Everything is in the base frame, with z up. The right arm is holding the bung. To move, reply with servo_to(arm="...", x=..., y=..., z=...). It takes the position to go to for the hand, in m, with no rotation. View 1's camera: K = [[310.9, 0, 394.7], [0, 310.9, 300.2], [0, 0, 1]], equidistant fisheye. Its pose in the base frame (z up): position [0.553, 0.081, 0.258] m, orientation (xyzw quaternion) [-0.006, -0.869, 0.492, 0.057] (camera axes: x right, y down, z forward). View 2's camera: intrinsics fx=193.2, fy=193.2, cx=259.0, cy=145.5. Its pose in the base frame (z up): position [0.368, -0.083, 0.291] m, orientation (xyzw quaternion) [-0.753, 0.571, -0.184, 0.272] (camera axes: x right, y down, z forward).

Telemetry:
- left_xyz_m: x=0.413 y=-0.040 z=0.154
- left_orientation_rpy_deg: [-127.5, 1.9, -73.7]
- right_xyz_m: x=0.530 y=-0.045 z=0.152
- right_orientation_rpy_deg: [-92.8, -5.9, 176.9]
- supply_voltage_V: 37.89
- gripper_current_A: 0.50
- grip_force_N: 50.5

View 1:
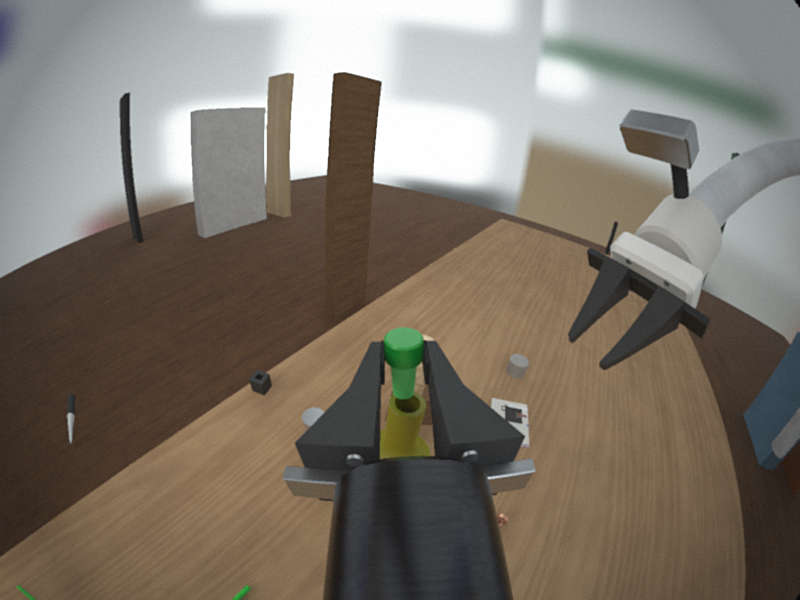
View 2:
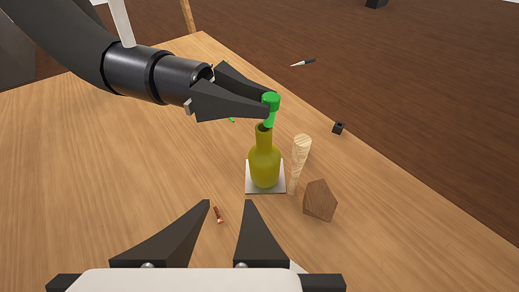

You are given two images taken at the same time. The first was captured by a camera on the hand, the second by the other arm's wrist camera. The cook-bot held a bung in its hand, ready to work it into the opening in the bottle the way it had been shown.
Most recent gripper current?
0.50 A

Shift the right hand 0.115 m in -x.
servo_to(arm="right", x=0.415, y=-0.045, z=0.152)

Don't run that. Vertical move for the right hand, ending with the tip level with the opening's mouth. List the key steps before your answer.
Now at x=0.530 y=-0.045 z=0.152
Move by x=0.000 y=0.000 z=-0.004
x: 0.530 + 0.000 = 0.530
y: -0.045 + 0.000 = -0.045
z: 0.152 - 0.004 = 0.148
So: servo_to(arm="right", x=0.530, y=-0.045, z=0.148)
